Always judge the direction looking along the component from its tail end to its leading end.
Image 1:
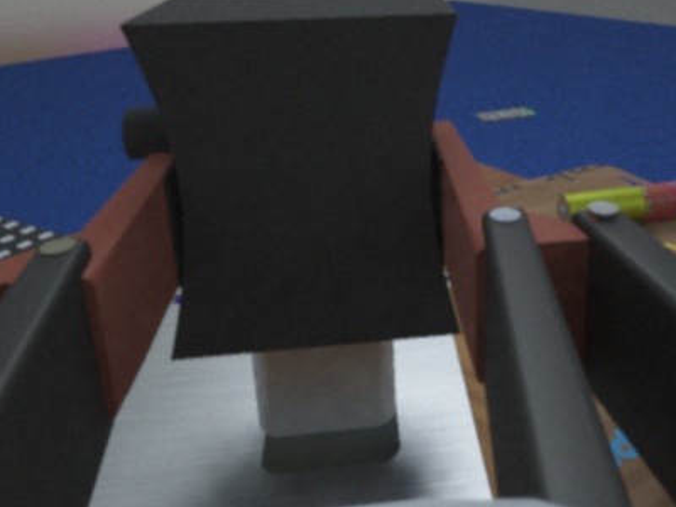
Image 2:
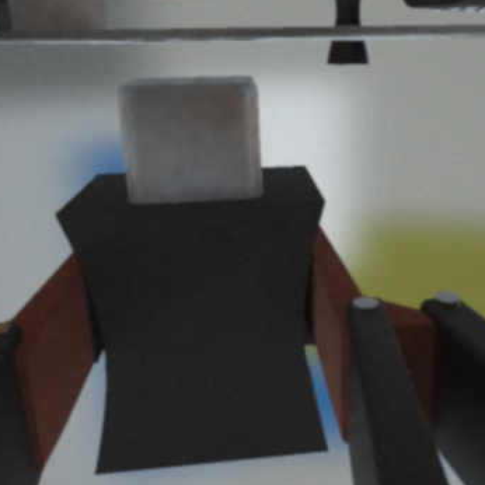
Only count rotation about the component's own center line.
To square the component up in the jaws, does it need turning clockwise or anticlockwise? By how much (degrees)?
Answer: 0 degrees
